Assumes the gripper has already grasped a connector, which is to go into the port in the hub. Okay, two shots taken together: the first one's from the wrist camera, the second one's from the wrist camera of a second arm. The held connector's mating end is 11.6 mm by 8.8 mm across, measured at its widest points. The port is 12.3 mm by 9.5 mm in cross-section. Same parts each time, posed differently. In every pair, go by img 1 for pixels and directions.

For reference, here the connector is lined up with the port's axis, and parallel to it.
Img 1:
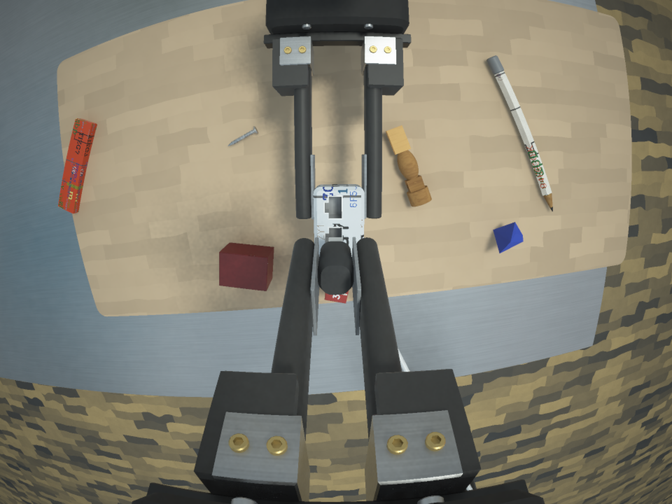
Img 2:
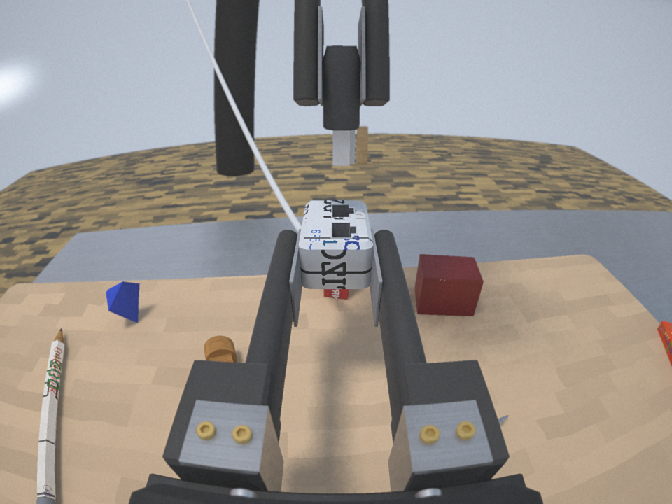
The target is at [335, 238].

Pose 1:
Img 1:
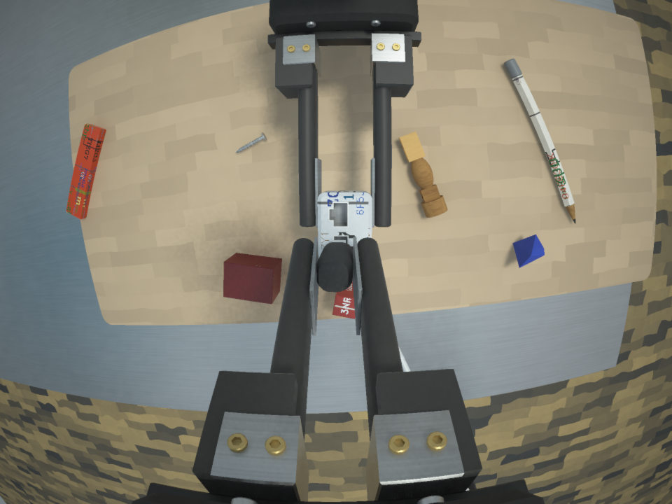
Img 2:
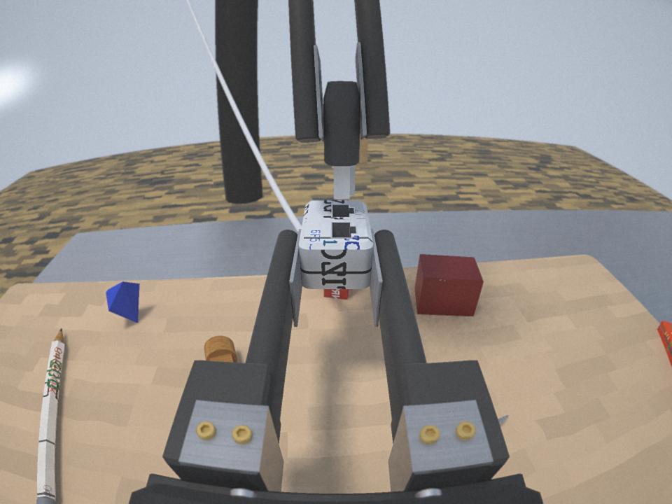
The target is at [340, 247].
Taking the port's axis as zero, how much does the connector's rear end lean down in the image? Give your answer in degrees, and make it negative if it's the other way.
0
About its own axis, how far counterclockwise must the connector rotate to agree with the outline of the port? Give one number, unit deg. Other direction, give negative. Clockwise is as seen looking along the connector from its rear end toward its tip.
0
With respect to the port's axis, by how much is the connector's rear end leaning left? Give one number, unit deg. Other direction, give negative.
0
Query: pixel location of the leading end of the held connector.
[339, 251]
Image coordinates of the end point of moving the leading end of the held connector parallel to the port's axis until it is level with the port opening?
[340, 247]

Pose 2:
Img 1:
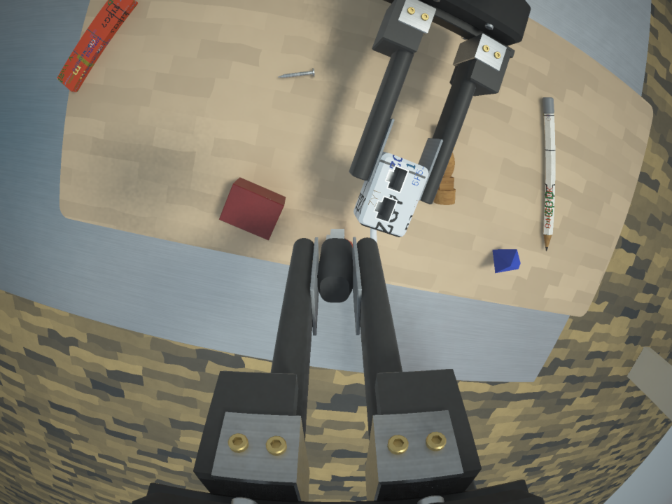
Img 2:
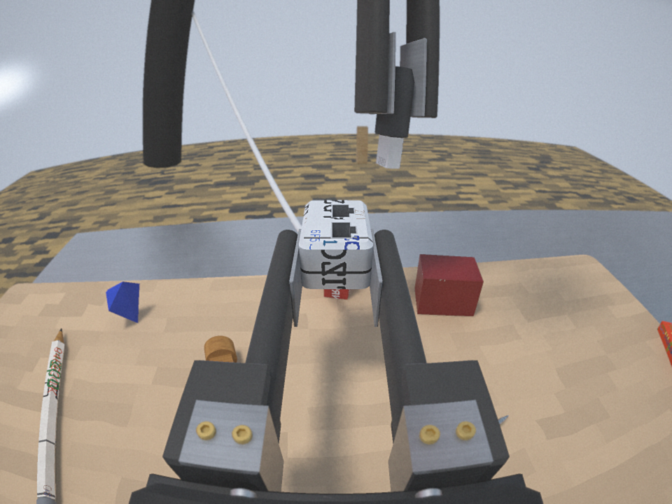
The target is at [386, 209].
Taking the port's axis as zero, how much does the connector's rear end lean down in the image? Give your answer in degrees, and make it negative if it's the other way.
6
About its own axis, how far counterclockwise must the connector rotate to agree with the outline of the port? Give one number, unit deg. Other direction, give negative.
-20
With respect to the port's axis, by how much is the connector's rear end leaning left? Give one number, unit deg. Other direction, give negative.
7
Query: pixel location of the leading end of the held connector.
[337, 239]
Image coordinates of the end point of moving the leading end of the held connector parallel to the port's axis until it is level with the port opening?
[334, 231]

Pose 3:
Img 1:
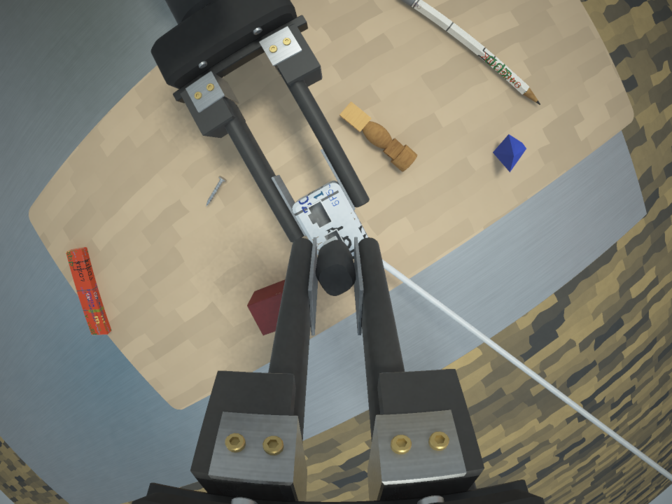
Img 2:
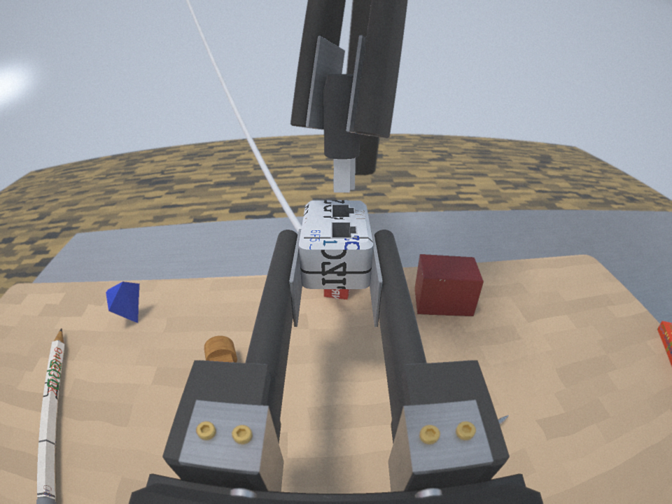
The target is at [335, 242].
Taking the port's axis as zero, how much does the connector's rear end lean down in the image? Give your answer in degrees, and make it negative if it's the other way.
0
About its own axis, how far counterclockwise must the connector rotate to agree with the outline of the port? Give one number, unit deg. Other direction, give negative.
0
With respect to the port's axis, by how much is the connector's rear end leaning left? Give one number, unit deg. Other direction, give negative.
0
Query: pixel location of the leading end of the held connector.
[335, 248]
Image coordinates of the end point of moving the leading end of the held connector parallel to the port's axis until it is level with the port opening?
[335, 243]
